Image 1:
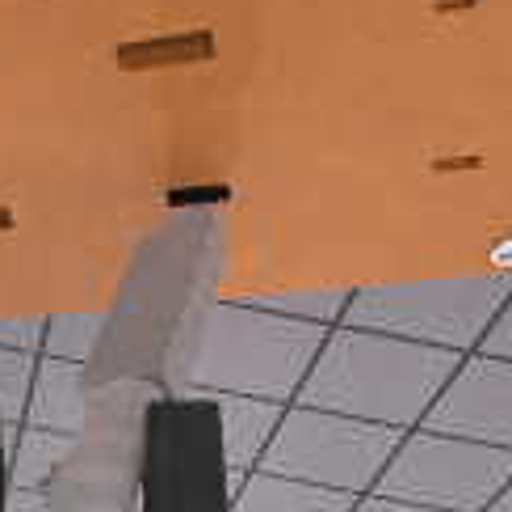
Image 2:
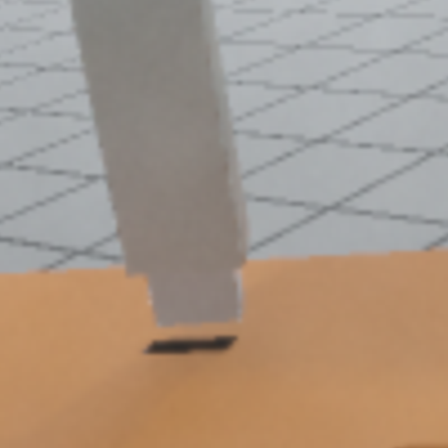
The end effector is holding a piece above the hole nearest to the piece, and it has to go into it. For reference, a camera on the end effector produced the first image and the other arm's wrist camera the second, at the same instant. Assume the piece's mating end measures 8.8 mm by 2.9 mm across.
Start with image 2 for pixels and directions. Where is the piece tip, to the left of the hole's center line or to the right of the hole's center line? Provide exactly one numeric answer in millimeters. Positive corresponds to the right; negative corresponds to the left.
1.6
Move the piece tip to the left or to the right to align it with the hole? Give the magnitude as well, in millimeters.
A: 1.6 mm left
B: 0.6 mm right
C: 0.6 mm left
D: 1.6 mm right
A
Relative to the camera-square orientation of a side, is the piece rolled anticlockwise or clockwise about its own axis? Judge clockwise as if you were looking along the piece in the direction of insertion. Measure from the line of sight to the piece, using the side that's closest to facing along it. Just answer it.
Clockwise
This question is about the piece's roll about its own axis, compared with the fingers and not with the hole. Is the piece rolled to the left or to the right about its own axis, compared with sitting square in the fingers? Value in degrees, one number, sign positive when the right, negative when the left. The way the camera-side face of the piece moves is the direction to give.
24
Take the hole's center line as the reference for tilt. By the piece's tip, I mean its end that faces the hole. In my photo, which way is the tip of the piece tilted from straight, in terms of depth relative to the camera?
Away from the camera
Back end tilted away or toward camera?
toward
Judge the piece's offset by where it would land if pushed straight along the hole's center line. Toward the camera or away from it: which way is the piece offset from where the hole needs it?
Away
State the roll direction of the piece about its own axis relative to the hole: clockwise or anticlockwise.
Anticlockwise
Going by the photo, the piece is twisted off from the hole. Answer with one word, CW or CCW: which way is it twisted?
CCW
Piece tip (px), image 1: (193, 217)
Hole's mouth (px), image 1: (198, 195)
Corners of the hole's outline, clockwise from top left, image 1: (165, 191), (227, 183), (231, 199), (169, 207)
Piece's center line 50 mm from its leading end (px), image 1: (109, 448)
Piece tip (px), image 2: (201, 315)
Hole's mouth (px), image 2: (189, 345)
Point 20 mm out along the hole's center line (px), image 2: (154, 159)
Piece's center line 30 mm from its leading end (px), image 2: (152, 59)
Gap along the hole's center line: 2.4 mm
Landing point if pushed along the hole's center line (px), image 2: (205, 337)
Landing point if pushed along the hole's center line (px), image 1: (194, 205)
